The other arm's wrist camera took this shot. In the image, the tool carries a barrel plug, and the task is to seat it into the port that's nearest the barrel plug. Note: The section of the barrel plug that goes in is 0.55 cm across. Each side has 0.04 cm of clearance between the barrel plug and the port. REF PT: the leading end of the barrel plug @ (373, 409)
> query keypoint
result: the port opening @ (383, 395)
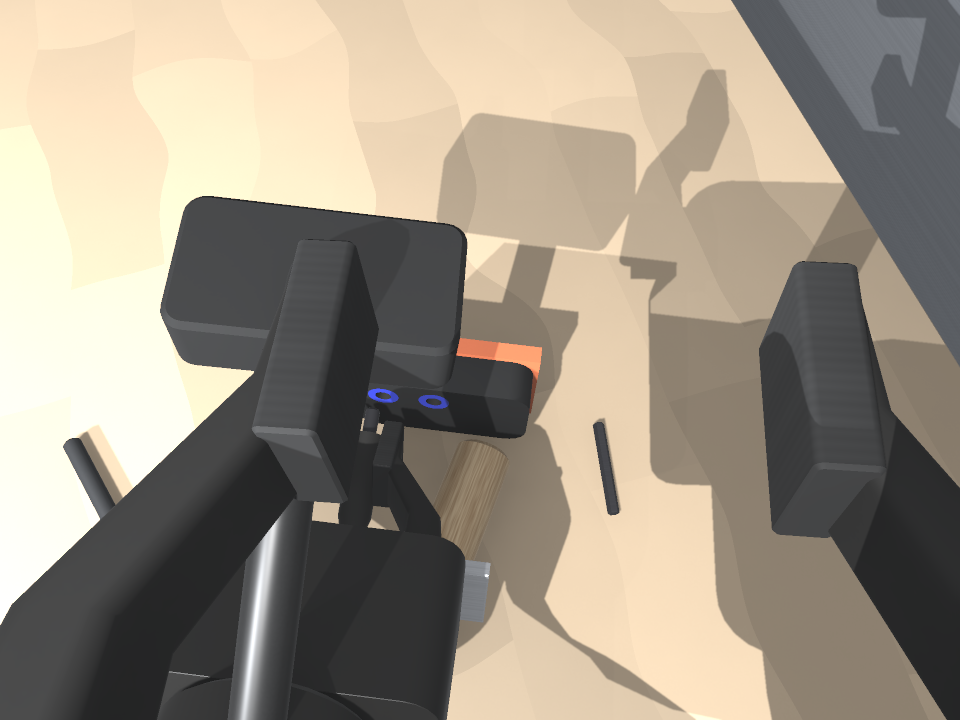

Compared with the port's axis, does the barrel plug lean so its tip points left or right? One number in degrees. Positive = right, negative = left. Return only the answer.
-1

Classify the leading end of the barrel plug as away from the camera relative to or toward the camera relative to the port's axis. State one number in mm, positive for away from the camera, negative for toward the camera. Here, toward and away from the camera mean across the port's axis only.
4

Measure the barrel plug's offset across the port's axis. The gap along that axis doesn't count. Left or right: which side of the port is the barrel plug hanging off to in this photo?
left

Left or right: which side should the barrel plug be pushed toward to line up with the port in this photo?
right

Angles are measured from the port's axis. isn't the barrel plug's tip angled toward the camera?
yes
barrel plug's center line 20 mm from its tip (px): (364, 458)
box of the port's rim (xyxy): [375, 392, 391, 399]
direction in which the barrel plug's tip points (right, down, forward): [0.12, -0.92, 0.37]
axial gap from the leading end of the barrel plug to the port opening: 4 mm
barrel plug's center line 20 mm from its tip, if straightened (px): (364, 456)
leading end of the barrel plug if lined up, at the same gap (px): (381, 406)
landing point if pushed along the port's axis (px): (375, 398)
